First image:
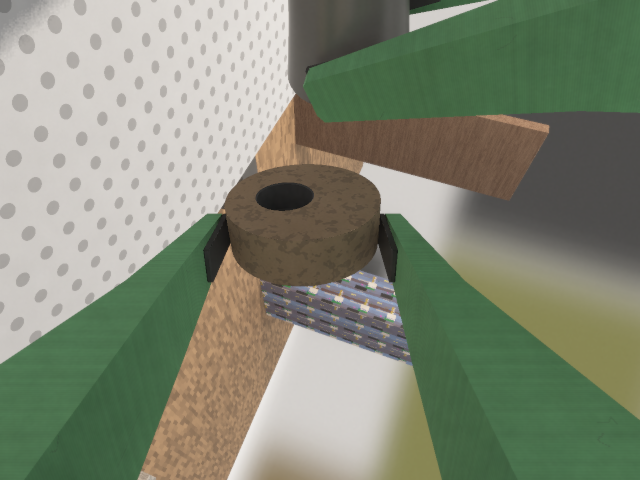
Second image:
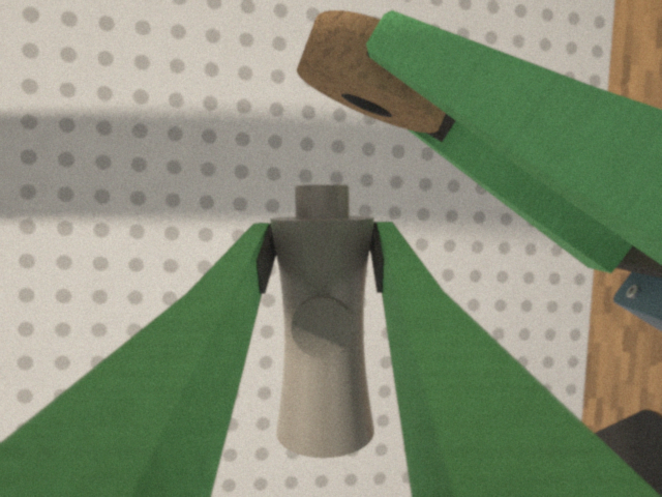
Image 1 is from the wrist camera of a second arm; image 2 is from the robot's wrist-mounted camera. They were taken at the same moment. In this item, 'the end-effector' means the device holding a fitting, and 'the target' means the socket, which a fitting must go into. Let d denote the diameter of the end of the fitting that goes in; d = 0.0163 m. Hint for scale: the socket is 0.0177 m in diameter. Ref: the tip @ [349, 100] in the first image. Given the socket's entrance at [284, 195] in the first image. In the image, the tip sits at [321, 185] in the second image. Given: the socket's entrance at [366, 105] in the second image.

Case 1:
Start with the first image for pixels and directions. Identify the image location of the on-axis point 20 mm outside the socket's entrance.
[280, 134]
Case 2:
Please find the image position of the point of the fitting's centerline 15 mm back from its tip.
[348, 50]
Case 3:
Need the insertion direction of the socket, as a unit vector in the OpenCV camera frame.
[0.02, 0.82, 0.57]
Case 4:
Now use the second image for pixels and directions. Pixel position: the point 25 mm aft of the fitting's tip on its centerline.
[323, 268]
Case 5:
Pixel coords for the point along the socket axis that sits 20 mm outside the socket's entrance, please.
[343, 162]
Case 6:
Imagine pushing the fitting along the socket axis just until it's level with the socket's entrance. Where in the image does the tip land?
[360, 89]
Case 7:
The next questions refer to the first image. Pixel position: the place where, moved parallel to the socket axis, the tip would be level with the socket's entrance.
[347, 195]
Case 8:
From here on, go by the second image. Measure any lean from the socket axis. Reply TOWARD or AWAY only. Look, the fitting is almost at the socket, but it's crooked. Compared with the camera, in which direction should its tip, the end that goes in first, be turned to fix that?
TOWARD
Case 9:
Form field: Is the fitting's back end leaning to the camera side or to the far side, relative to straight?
The back end leans 2° to the camera side.
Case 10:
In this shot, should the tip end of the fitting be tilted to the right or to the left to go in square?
It should be tilted to the right.
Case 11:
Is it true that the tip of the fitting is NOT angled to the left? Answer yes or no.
no
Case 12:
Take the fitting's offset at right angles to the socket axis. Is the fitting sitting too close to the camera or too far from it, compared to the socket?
Too close
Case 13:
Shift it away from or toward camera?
Away
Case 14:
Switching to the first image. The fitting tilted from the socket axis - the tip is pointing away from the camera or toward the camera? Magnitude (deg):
away, 23°
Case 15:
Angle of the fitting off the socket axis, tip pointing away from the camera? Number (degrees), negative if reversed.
+23
